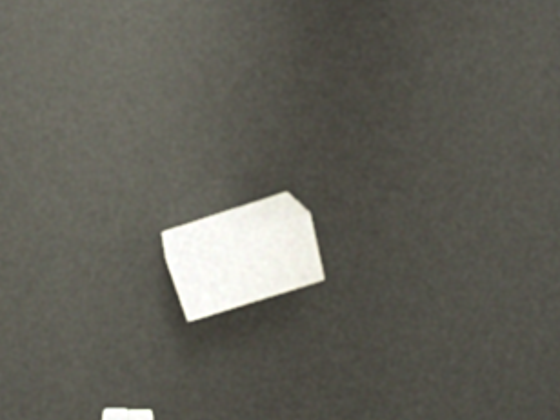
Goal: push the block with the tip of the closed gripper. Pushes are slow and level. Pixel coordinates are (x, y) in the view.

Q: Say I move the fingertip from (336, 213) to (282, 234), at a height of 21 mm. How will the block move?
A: It slides along with almost no turn.
